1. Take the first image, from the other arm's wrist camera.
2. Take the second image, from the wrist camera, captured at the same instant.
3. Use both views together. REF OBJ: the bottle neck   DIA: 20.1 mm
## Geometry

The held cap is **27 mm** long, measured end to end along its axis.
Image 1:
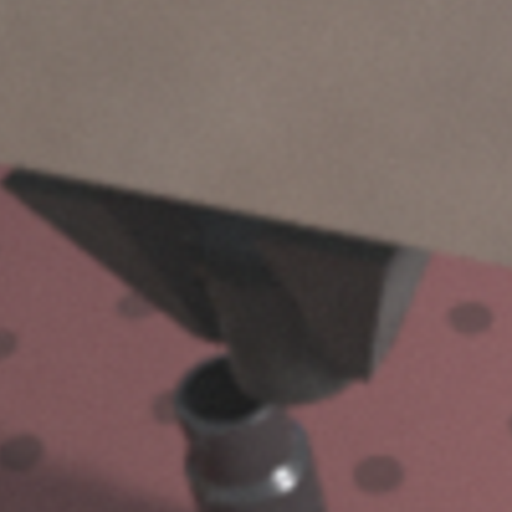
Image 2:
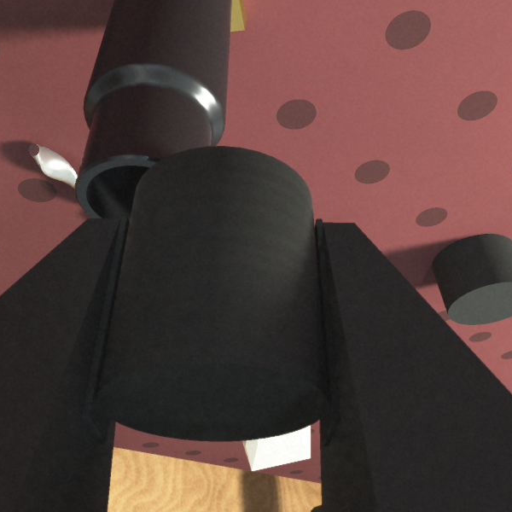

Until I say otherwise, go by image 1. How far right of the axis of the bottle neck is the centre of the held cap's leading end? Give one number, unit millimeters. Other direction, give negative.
14.5

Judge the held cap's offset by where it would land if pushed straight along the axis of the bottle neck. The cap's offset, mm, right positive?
14.5 mm

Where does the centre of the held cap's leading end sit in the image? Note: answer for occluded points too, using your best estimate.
(301, 356)

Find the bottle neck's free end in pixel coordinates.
(226, 389)

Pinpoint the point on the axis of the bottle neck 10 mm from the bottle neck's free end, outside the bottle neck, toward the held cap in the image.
(214, 349)

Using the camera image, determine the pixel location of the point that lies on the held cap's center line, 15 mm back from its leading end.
(285, 294)

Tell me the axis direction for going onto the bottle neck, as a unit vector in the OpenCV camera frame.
[0.15, 0.70, 0.70]

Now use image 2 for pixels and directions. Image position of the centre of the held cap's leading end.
(224, 205)

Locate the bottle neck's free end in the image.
(140, 201)

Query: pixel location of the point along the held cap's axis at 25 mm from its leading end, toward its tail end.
(214, 386)

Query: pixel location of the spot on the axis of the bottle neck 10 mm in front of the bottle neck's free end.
(131, 256)

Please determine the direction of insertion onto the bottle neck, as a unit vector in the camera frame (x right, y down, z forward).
[0.00, -0.76, 0.65]

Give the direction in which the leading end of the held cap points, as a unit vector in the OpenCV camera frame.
[0.00, -0.76, 0.65]

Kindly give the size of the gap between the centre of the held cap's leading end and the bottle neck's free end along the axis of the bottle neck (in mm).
5.9 mm

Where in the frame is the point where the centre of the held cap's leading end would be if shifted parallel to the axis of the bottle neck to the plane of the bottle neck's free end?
(225, 173)

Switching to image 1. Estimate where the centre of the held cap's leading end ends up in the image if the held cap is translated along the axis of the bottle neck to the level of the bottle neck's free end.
(307, 379)

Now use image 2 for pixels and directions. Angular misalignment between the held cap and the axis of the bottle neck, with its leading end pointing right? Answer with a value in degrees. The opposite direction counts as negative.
0

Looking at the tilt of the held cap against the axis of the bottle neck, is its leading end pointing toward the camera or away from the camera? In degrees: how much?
0 degrees
